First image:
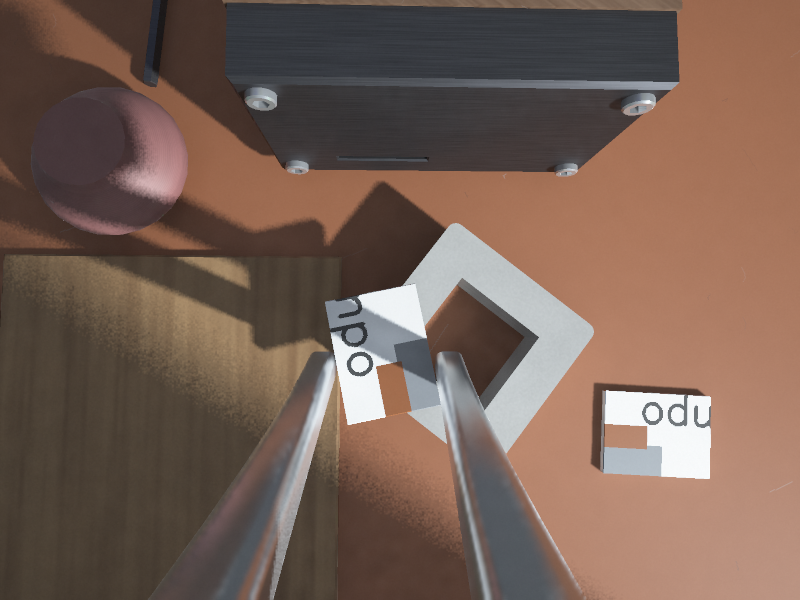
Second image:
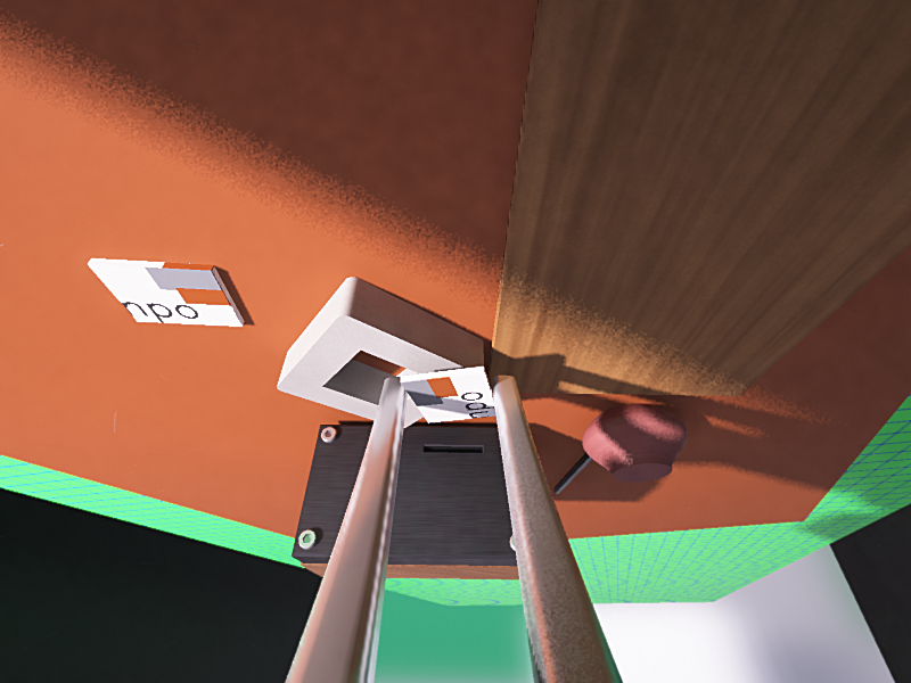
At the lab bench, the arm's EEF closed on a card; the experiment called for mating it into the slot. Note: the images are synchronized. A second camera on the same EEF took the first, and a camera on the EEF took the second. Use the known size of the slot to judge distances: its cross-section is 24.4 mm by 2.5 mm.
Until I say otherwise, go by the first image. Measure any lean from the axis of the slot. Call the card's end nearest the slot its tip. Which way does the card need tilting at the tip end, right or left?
Right

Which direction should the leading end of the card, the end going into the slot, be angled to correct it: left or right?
right

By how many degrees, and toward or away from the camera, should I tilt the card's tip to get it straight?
5 degrees, toward the camera.

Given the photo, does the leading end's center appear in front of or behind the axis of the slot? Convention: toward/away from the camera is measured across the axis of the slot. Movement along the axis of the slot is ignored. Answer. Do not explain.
in front
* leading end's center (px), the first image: (370, 292)
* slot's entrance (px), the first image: (382, 158)
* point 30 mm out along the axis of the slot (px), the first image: (382, 266)
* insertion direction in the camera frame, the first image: [0.00, -1.00, 0.07]
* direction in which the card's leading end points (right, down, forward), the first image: [-0.20, -0.97, 0.14]
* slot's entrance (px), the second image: (453, 448)
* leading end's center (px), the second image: (462, 416)
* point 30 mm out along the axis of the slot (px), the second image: (453, 416)
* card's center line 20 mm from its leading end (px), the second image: (450, 392)
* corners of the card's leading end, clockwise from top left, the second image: (428, 417), (497, 410), (498, 416), (428, 422)
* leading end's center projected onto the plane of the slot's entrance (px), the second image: (461, 456)
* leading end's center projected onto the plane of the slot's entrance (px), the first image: (370, 154)
